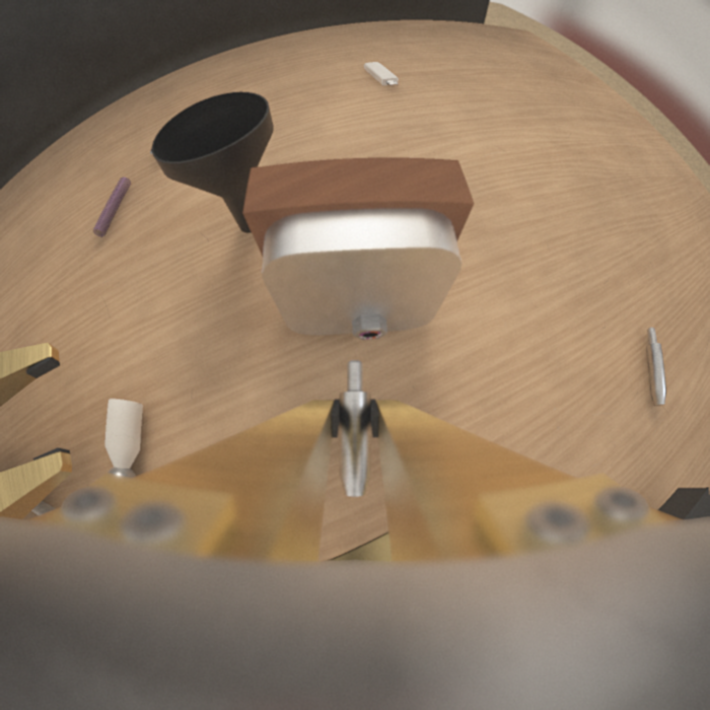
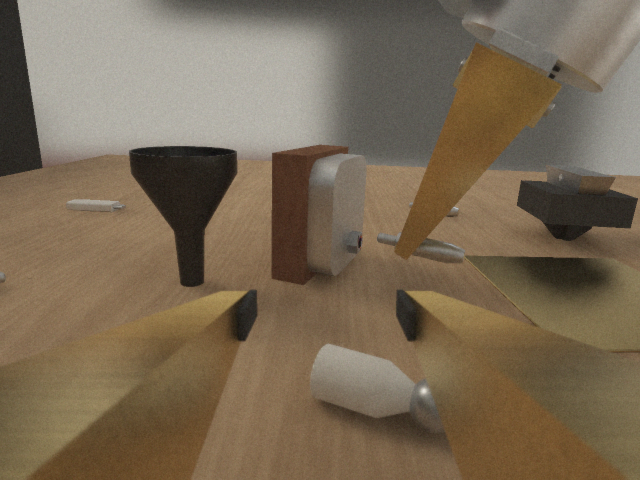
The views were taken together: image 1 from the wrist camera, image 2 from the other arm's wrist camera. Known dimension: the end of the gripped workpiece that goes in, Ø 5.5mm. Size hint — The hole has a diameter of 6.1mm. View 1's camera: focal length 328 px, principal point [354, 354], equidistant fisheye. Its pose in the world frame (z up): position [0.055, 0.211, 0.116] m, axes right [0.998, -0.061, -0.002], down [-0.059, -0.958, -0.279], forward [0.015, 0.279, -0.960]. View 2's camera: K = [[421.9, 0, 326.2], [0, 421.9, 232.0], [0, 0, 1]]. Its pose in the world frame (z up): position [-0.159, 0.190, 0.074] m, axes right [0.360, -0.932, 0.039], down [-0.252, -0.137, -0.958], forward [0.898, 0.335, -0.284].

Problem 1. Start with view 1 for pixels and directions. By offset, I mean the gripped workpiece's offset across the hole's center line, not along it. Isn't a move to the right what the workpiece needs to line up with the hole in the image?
Yes
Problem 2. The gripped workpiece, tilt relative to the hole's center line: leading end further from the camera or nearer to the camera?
nearer
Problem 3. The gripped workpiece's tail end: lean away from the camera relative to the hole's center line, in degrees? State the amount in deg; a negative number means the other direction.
+3.5
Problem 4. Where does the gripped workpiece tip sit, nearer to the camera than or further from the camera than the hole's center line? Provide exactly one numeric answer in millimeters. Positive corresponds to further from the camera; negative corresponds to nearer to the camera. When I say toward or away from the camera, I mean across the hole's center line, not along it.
-7.2
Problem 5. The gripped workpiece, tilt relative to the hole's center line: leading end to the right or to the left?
right
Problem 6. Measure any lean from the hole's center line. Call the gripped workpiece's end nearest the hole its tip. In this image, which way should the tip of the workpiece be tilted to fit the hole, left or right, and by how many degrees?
Left, 3.7 degrees
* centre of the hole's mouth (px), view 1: [370, 335]
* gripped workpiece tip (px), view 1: [354, 361]
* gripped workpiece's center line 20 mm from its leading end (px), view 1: [354, 419]
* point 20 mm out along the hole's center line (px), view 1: [374, 387]
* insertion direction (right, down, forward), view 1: [-0.06, -0.96, 0.28]
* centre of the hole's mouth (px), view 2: [360, 242]
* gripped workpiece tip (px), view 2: [378, 237]
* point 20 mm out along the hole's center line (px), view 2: [394, 248]
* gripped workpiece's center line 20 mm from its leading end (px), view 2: [414, 245]
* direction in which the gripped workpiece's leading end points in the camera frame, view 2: [-0.90, -0.21, 0.37]
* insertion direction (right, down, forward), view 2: [-0.93, -0.14, 0.34]
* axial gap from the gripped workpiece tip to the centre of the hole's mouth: 11.7 mm
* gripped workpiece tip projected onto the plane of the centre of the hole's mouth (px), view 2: [357, 234]
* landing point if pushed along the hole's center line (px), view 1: [352, 329]
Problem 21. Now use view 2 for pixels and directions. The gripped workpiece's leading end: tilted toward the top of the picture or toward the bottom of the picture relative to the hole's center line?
up
